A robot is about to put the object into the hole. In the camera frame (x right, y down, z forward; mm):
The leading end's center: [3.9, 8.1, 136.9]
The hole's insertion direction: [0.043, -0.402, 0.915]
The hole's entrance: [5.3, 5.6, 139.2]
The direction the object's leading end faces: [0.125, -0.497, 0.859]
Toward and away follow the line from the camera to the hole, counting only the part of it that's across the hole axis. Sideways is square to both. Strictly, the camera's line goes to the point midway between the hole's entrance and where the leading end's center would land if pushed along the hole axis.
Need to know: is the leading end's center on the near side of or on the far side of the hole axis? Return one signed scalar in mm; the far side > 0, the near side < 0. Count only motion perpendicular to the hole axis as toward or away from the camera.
+1.4
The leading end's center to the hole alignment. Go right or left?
right
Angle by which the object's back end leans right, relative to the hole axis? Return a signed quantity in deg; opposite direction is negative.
-4.7
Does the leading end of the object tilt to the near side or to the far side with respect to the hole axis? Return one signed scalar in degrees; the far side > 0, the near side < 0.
-6.4
